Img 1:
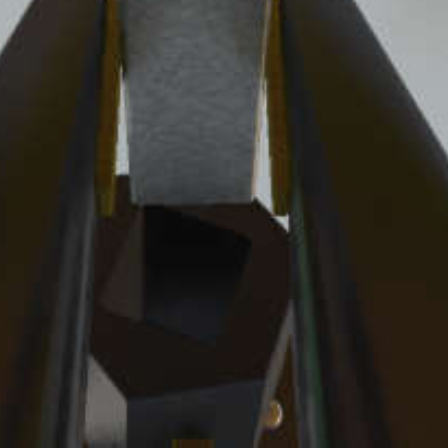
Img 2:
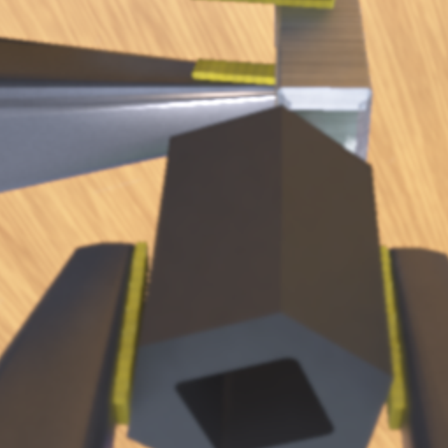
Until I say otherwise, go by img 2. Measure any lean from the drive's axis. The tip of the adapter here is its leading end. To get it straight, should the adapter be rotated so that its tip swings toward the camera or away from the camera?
Away from the camera

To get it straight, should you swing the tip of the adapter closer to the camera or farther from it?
farther

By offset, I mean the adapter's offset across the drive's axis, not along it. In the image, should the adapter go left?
No

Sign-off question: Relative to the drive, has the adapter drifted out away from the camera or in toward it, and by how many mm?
Out away from the camera, 1.3 mm

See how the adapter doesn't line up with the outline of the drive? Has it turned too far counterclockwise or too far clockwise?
counterclockwise
